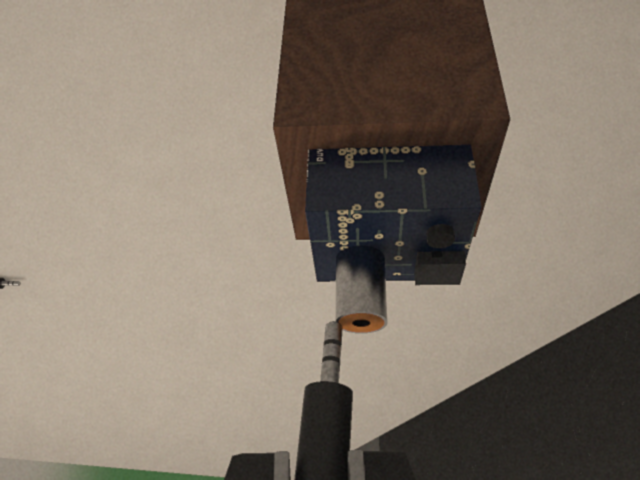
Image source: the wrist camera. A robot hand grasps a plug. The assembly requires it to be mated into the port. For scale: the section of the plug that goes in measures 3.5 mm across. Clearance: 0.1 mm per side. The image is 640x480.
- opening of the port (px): (361, 323)
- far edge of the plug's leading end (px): (334, 327)
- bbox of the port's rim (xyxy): [351, 319, 370, 326]
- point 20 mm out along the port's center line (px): (362, 425)
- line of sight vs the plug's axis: 61°
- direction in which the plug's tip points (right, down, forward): [0.09, -0.78, 0.61]
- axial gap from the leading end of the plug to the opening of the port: 0.3 mm
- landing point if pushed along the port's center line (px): (334, 323)
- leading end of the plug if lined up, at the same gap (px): (361, 324)

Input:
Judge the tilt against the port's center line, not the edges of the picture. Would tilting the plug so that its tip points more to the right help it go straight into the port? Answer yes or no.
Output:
no

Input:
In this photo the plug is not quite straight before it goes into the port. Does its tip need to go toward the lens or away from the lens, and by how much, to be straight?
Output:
Toward the lens, 5°

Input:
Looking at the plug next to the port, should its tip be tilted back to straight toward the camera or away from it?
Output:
Its tip should be tilted back toward the camera.
